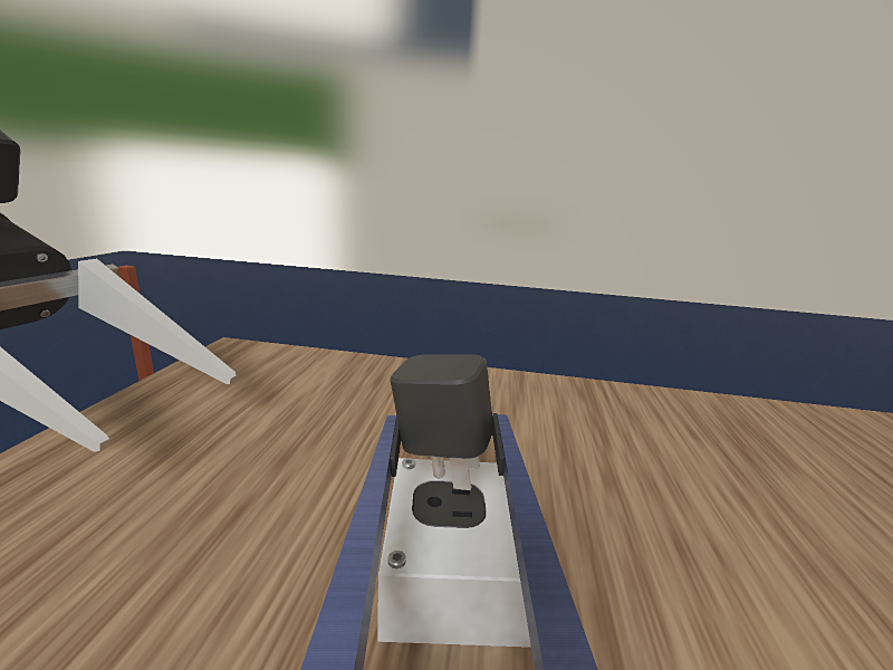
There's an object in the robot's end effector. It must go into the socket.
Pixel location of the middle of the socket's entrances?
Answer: (449, 502)
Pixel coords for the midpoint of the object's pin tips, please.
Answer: (454, 476)
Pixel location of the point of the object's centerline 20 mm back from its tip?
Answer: (447, 430)
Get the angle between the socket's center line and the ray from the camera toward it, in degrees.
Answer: 50
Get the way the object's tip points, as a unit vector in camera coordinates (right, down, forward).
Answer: [0.13, 0.94, 0.31]
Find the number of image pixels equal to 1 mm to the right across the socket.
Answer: 2.5
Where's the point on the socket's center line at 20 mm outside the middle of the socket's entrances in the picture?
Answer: (452, 460)
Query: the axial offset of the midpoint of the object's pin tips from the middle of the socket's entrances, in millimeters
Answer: 17.4
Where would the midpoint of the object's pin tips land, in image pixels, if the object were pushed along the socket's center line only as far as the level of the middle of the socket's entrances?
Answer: (451, 513)
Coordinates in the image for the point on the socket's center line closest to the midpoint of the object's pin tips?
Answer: (451, 466)
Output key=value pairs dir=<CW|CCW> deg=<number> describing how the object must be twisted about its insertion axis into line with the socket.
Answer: dir=CCW deg=18
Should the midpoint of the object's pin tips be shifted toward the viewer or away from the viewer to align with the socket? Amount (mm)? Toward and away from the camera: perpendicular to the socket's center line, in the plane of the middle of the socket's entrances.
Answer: 6.3 mm away
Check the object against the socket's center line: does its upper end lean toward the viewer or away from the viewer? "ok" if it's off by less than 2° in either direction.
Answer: ok
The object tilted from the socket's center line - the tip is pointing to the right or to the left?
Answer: Right
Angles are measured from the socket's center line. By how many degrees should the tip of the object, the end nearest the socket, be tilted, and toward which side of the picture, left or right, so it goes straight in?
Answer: 11° to the left
